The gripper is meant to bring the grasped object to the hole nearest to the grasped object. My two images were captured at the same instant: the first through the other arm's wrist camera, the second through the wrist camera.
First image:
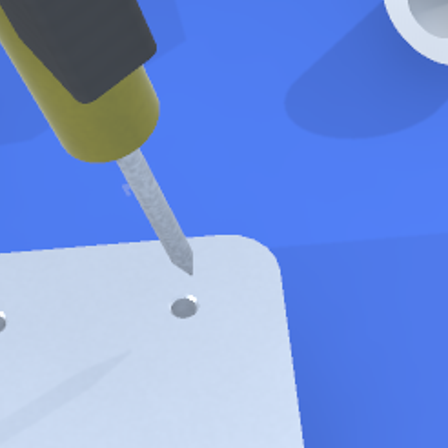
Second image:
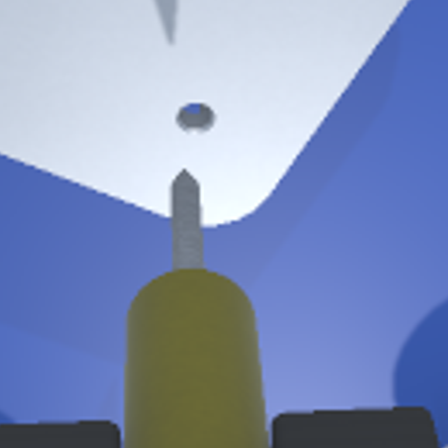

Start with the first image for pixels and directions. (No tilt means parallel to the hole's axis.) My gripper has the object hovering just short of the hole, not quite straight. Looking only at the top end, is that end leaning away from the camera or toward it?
Toward the camera.
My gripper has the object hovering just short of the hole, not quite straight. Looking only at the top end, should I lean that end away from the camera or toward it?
Away from the camera.
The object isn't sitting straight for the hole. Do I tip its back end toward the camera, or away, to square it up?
Away
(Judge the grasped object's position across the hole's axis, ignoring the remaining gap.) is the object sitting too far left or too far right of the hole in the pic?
too far right
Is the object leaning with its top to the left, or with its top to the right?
Top to the left
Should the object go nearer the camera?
No
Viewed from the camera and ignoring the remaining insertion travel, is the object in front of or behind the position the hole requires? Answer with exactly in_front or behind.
in_front
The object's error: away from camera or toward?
Toward the camera.
